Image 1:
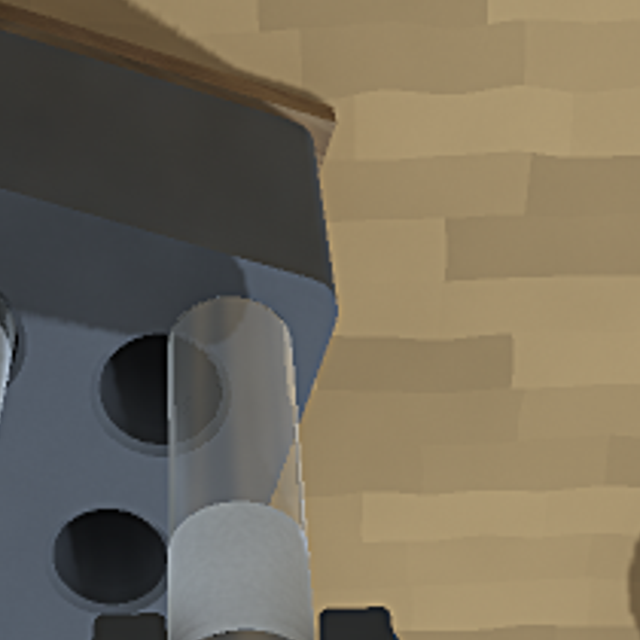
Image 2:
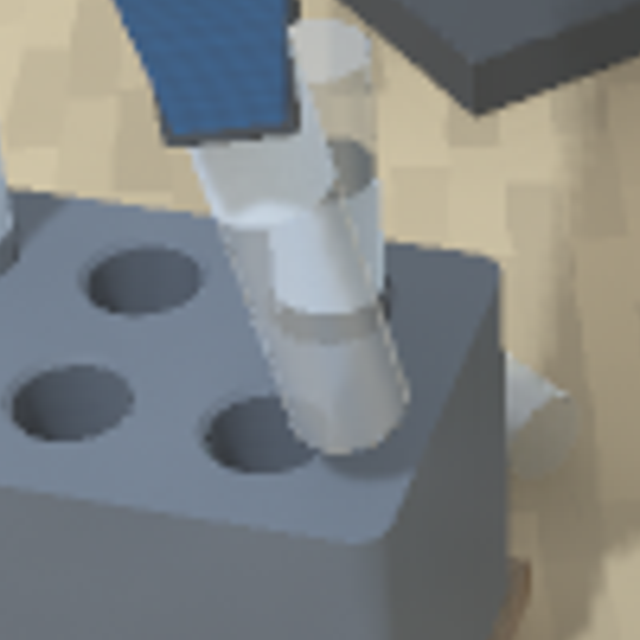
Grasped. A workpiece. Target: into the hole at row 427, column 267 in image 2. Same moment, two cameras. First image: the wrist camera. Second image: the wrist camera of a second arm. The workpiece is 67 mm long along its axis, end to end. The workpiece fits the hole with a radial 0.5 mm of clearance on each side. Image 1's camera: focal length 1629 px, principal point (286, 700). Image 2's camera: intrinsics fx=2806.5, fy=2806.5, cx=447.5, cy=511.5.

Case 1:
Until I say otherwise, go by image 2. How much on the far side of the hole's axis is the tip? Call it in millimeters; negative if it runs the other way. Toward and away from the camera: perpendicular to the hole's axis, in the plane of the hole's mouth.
-9.1
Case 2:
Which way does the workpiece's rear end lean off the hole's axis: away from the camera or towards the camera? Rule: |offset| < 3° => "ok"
ok
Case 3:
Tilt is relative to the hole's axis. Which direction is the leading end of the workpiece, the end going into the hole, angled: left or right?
right
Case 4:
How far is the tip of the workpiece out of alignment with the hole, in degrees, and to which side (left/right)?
12 degrees, right
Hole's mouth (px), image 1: (160, 394)
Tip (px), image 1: (229, 342)
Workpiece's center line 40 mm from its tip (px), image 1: (240, 598)
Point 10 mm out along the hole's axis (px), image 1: (158, 435)
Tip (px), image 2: (352, 416)
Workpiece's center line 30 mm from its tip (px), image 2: (281, 213)
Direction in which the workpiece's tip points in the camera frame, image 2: [0.24, 0.71, 0.66]
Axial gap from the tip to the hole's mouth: 8.1 mm
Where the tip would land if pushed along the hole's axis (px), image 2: (356, 469)
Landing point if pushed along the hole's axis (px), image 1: (229, 312)
